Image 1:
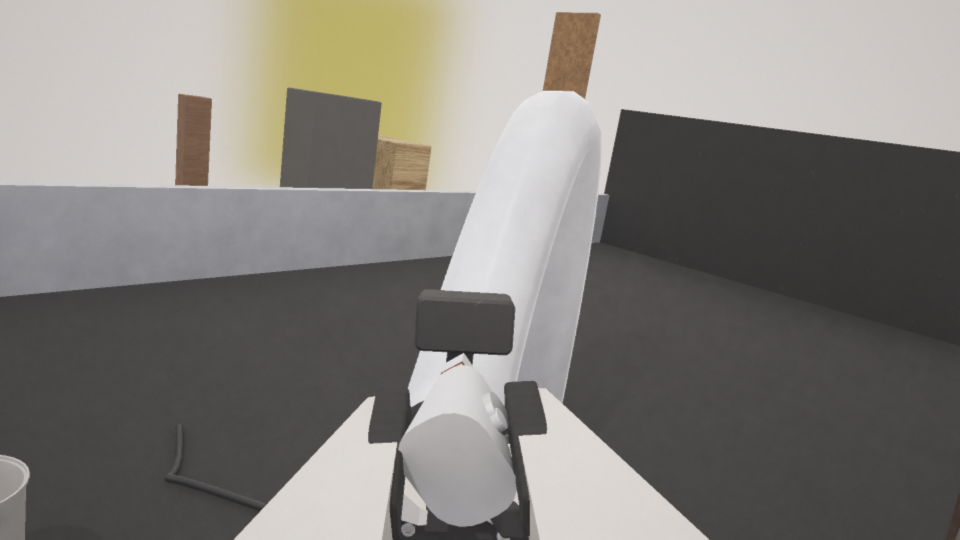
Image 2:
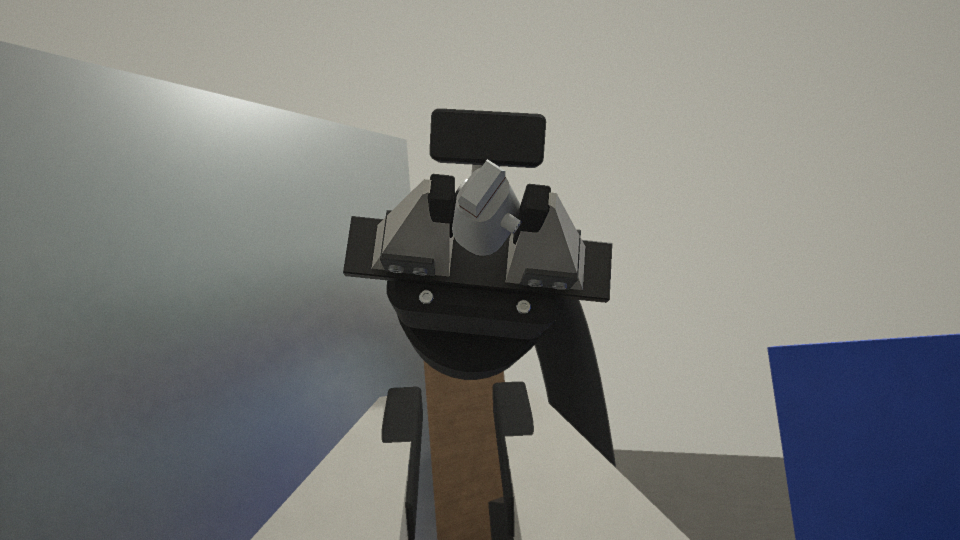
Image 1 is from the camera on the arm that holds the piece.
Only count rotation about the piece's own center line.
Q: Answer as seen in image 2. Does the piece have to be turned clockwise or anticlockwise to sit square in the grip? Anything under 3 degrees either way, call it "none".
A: Anticlockwise
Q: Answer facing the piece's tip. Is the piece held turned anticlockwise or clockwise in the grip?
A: Clockwise
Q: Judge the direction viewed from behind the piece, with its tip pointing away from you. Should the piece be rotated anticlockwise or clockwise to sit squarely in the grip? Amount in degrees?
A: Clockwise, 29 degrees
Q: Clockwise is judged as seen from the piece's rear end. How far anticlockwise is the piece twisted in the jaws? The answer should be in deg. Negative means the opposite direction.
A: 29
